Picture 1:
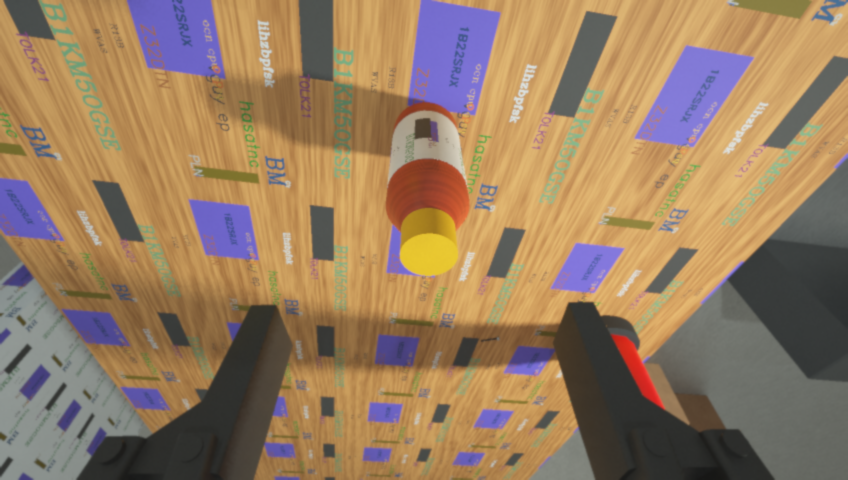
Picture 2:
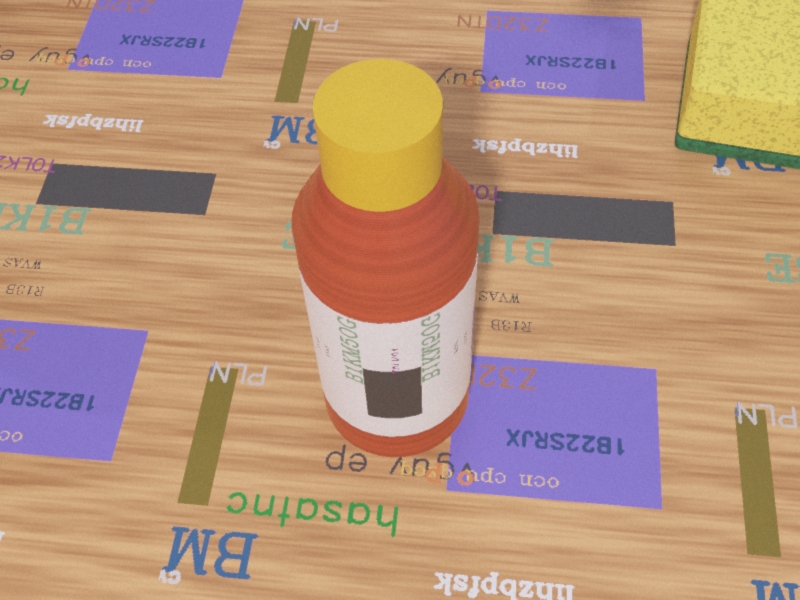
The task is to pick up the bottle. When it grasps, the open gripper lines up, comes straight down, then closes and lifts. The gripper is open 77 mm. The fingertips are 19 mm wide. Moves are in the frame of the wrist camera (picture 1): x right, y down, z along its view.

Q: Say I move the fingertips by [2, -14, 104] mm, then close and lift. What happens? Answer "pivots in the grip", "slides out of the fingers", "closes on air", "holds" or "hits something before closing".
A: slides out of the fingers
